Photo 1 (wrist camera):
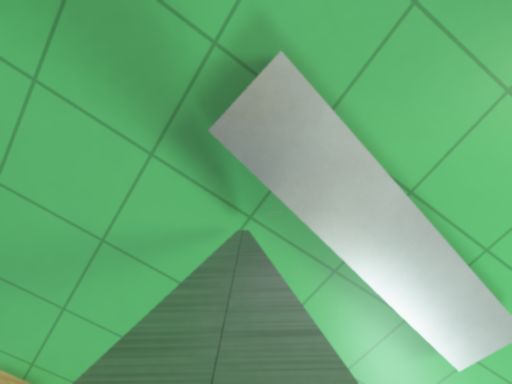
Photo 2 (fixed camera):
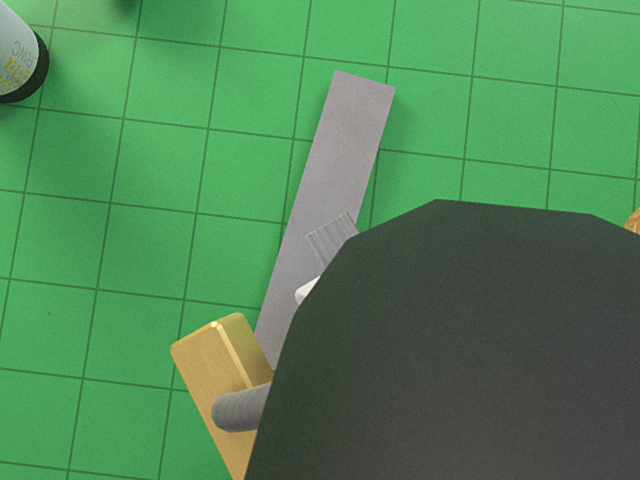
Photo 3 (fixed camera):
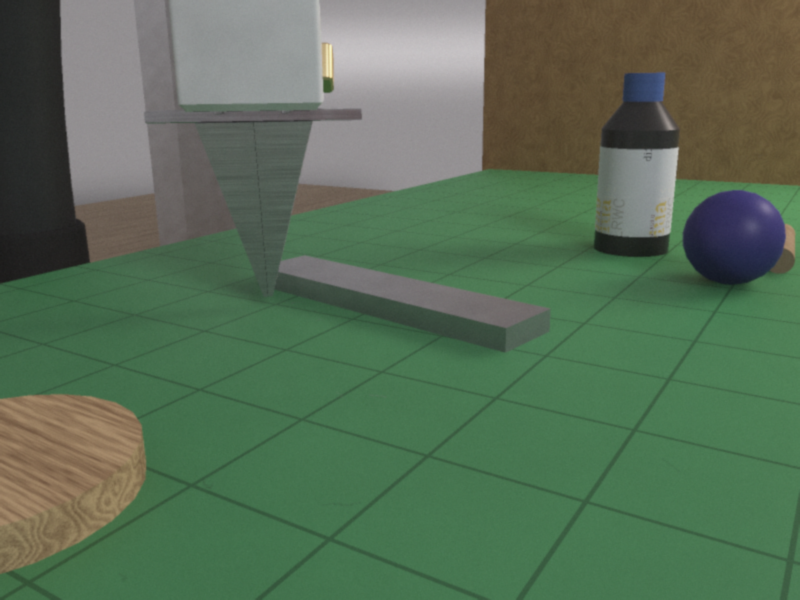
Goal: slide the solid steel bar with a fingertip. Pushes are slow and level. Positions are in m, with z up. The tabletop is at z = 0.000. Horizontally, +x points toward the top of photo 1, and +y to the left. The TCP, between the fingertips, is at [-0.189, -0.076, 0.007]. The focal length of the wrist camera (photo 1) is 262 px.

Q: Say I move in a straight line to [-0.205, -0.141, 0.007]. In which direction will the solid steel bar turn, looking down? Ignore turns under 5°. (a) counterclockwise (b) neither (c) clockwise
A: b

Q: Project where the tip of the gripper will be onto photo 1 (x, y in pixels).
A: [371, 262]

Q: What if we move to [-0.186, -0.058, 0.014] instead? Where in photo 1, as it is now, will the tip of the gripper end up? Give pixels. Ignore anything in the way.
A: [204, 233]
